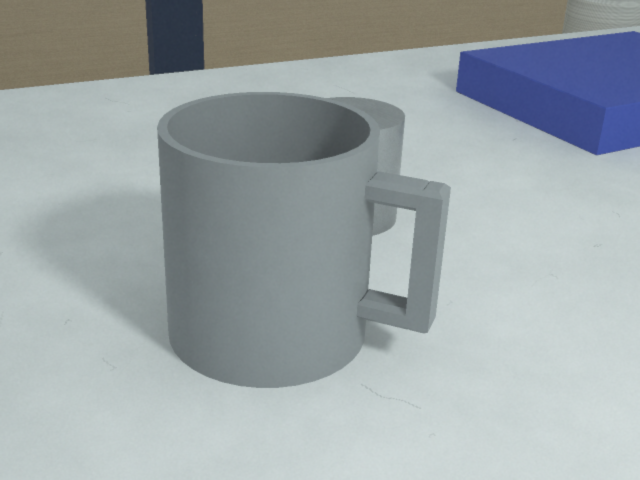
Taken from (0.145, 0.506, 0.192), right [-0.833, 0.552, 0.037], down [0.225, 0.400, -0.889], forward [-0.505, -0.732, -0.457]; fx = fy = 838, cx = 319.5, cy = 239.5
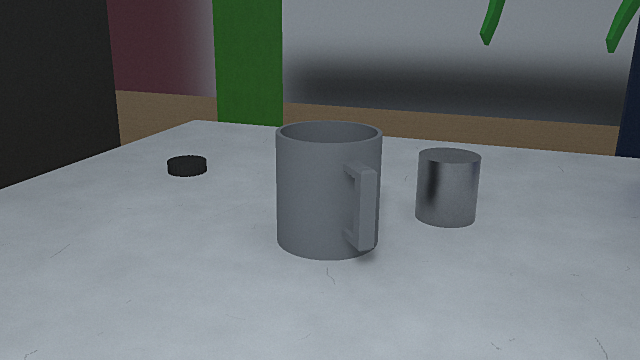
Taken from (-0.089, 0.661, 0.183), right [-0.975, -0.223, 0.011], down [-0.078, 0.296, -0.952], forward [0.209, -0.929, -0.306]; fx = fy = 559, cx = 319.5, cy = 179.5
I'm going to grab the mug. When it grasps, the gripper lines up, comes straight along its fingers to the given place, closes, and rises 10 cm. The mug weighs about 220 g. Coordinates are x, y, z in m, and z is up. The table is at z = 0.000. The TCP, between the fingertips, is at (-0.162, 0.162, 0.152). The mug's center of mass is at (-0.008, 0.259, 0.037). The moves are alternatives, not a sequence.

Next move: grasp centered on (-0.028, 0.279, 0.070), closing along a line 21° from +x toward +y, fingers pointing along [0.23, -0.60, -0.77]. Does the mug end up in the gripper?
Yes.

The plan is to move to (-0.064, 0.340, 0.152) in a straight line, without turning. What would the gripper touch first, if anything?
Nothing

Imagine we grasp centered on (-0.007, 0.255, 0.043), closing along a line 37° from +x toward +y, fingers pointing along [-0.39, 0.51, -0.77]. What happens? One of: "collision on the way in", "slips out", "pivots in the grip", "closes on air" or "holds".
holds
